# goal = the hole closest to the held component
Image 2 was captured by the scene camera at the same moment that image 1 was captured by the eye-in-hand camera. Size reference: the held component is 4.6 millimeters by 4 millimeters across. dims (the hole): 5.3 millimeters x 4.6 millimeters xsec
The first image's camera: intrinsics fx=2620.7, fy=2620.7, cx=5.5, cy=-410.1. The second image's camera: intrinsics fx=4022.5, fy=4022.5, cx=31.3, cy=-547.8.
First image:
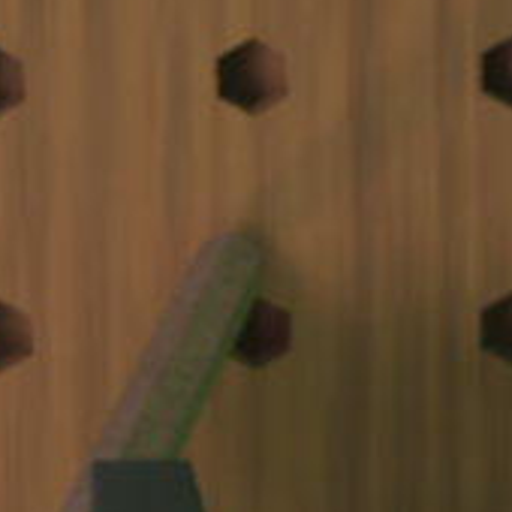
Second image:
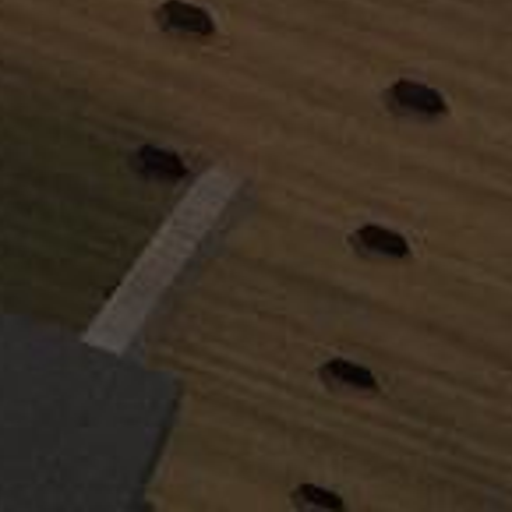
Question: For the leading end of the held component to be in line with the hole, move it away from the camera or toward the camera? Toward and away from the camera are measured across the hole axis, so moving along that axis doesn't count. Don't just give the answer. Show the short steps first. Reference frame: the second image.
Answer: The second image: tip at [226, 188], hole at [159, 169]
The first image: tip at [232, 260], hole at [255, 332]
Let g be the gap along the axis, d the offset away from the second image's camera, and s the offset to the right in the second image
s ≈ 5.1 mm
In the second image it looks -0.8 mm out along the axis: 0.79 g + 0.61 d - 0.01 s = -0.8
In the first image it looks -0.8 mm across the axis (right is positive): 0.96 d + 0.27 s = -0.8
Solving: g = 0.8 mm, d = -2.3 mm
=> away
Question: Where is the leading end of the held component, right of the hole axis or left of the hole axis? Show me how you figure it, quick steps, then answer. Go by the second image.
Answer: Tip at [226, 188], hole at [159, 169]
Gap along the axis ≈ 0.8 mm
Pushed straight in, it lands at [229, 181]
Its miss has a component of 68.9 px right
Scale that way ≈ 13.39 px/mm
Offset = 68.9 / 13.39 = 5.1 mm
=> right
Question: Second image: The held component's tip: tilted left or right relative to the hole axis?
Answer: right
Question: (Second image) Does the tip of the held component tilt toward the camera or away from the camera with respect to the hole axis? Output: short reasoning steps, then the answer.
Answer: If it were straight, the held component would be seen about 52° from end-on
It's seen about 36° from end-on
Its back end leans 52 - 36 = 16° toward the camera, so its tip points away from the camera
=> away
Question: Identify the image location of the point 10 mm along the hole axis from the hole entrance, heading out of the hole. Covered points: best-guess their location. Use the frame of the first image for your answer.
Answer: [266, 408]
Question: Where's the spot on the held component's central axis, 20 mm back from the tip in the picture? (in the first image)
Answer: [146, 432]
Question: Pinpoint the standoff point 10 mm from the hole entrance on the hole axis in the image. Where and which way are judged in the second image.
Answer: [114, 268]
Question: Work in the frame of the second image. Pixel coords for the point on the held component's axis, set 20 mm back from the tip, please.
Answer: [130, 324]
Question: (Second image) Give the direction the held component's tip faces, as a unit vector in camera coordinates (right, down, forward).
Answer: [0.38, -0.32, 0.87]
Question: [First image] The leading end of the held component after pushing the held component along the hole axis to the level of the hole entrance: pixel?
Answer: [232, 255]
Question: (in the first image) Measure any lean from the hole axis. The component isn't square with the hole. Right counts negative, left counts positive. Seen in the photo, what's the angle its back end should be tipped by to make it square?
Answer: -18°
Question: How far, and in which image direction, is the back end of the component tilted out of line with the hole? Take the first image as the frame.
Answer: 18° to the left
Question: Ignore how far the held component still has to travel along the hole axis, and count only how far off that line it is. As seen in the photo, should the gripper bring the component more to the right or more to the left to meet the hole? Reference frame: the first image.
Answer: It should bring it more to the right.
